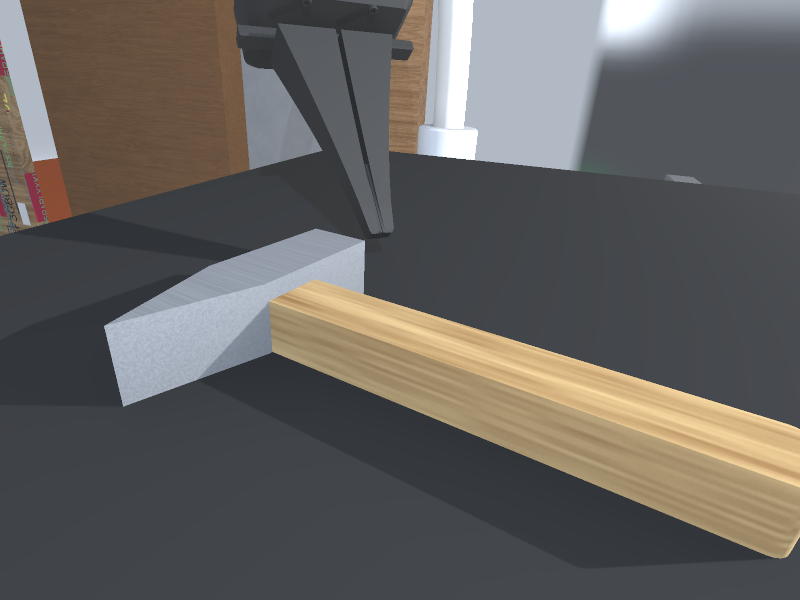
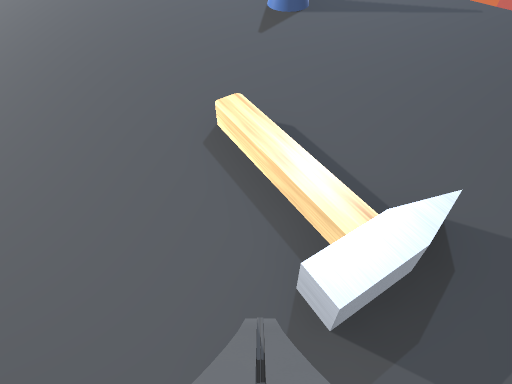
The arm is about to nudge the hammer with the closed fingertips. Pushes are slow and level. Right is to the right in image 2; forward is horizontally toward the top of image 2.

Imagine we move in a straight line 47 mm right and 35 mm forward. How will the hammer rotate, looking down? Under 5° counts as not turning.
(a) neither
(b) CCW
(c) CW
a

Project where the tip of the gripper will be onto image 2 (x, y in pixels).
[354, 252]

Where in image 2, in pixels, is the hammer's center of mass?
[366, 245]

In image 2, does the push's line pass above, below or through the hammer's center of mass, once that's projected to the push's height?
Through it

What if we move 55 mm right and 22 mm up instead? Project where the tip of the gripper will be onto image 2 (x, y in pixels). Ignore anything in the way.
[407, 304]

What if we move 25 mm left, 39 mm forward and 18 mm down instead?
[214, 264]
